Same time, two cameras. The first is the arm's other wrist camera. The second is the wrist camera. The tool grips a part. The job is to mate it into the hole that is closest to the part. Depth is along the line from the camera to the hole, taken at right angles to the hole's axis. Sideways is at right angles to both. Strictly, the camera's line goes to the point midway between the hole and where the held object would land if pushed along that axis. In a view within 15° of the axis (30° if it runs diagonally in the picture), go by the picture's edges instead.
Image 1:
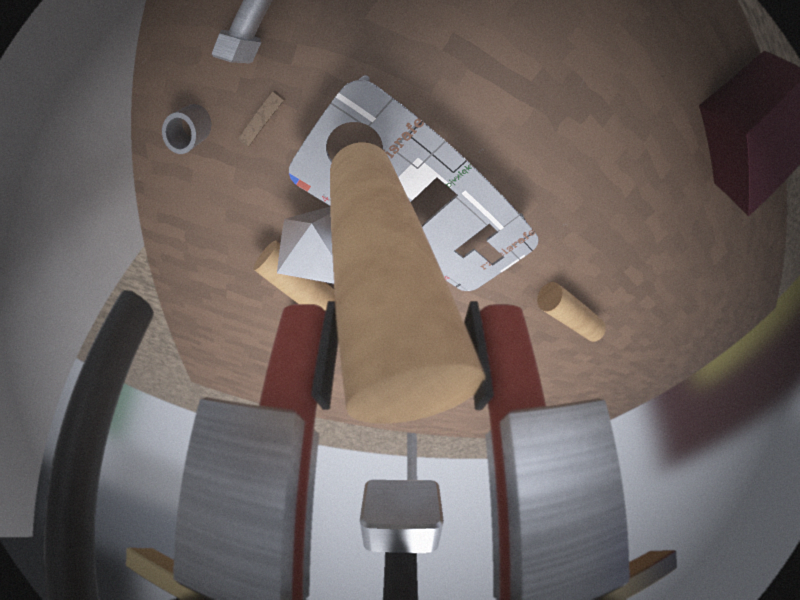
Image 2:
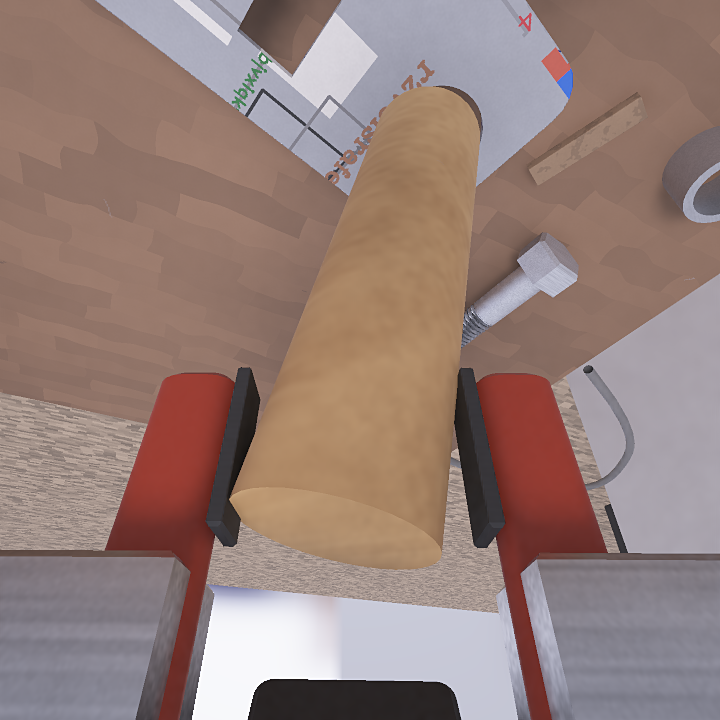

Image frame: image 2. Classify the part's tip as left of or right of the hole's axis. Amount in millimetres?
left, 2.8 mm

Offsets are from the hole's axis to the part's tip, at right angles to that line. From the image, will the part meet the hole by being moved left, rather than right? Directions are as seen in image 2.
No

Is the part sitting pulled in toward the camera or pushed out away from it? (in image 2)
Pulled in toward the camera, 7.5 mm.

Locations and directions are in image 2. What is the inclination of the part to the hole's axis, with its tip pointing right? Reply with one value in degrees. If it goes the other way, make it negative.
11

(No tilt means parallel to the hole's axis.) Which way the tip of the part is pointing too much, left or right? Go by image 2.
It points too much to the right.
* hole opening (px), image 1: (354, 148)
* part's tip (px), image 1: (360, 171)
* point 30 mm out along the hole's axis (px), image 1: (344, 171)
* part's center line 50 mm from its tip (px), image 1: (374, 227)
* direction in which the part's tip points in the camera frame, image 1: [-0.20, -0.74, 0.64]
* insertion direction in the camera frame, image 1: [0.01, -0.76, 0.65]
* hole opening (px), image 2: (434, 137)
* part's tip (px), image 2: (426, 143)
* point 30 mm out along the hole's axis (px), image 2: (445, 189)
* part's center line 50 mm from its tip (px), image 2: (399, 253)
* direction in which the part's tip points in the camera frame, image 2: [0.22, -0.78, 0.59]
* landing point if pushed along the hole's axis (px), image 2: (420, 117)
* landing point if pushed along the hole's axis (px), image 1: (364, 158)
